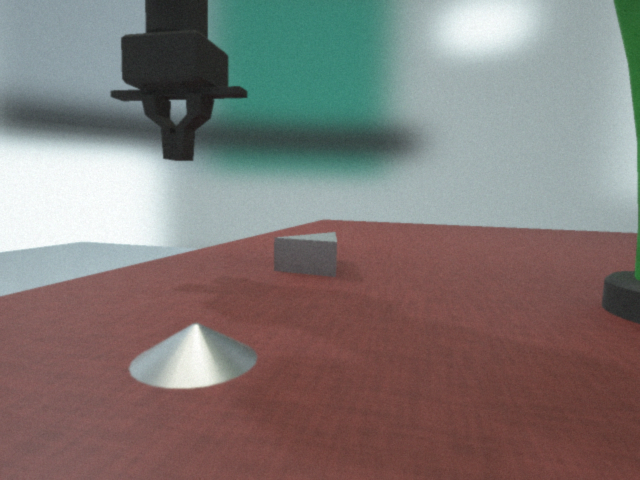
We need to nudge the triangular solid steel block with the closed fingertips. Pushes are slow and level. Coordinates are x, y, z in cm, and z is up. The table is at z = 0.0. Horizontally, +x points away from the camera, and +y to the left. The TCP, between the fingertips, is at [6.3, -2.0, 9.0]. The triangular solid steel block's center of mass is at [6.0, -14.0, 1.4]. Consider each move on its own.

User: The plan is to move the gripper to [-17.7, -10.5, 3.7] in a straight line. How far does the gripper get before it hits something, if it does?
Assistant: All the way

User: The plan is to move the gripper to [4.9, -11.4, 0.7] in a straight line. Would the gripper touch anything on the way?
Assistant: Yes.

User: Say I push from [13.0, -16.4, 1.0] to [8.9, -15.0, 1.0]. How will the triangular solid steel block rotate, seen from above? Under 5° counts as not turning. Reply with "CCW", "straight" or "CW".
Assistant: straight

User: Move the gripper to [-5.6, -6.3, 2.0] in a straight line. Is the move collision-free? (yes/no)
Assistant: yes

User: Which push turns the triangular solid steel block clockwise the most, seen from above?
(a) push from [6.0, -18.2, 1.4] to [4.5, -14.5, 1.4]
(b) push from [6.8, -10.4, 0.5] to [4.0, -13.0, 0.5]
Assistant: (a)
